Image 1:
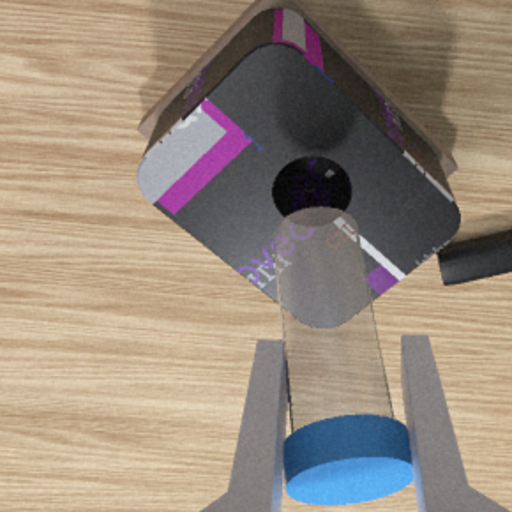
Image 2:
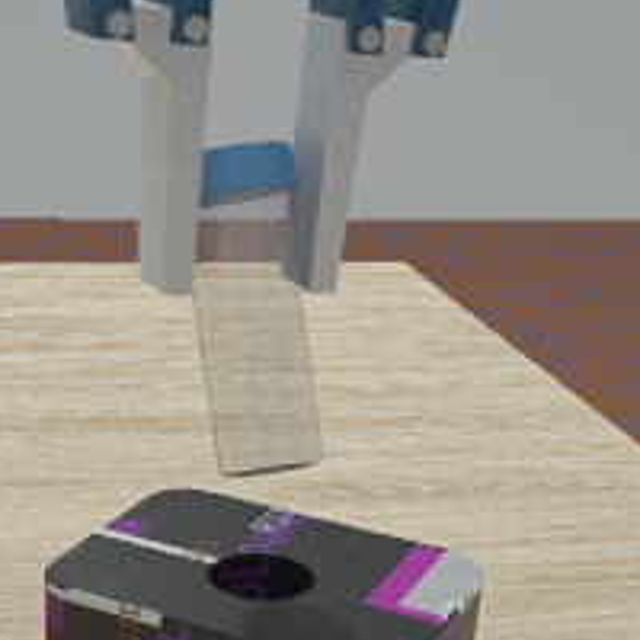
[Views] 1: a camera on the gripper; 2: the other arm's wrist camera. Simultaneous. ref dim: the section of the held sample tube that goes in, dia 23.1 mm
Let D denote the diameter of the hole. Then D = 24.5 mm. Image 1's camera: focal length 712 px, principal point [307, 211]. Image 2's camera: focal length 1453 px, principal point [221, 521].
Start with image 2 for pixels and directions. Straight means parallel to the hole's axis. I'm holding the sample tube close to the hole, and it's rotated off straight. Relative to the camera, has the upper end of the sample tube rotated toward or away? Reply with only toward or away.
away
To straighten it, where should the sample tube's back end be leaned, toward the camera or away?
It should be leaned toward the camera.
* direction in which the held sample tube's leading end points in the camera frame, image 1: [-0.11, -0.76, 0.64]
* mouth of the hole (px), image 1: [312, 192]
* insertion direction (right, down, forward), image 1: [-0.02, -0.50, 0.87]
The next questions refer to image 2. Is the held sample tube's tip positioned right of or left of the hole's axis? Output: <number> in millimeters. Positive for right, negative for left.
0.8
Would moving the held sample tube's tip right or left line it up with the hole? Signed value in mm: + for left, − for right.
0.8
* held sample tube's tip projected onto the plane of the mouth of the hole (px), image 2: [264, 580]
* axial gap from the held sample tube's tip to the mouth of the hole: 26.8 mm
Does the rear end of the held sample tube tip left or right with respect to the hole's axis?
left
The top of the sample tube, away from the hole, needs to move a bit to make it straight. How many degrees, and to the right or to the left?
12° to the right
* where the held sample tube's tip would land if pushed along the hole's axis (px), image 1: [312, 185]
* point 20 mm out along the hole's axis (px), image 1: [314, 226]
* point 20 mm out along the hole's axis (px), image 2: [266, 494]
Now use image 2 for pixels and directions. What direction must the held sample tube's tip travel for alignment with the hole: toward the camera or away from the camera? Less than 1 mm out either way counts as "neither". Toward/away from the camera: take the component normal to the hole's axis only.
away
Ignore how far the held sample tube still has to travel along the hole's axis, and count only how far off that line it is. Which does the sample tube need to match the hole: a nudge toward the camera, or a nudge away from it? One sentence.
It needs a nudge away from the camera.
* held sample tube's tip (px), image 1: [314, 232]
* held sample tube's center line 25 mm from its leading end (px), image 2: [255, 354]
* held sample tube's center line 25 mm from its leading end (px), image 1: [326, 310]
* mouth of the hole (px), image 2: [260, 576]
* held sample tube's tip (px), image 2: [271, 469]
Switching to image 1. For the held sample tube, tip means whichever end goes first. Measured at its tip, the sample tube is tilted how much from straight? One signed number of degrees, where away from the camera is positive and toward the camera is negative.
-21°
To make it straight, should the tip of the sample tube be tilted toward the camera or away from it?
The tip should be tilted 21° away from the camera.
